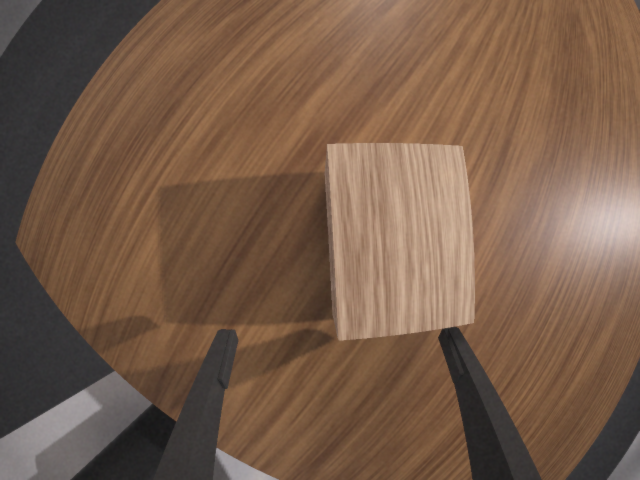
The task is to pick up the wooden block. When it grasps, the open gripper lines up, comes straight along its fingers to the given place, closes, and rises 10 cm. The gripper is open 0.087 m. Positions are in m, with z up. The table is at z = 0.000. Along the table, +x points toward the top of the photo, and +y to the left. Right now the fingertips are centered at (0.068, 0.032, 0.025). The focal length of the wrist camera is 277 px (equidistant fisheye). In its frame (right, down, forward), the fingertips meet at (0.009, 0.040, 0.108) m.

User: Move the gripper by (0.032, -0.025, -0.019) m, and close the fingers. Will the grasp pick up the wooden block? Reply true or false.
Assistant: true

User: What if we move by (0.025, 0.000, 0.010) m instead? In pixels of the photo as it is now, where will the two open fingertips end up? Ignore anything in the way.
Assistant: (227, 277) and (453, 277)

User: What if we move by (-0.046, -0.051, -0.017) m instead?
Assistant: (352, 407) and (495, 386)
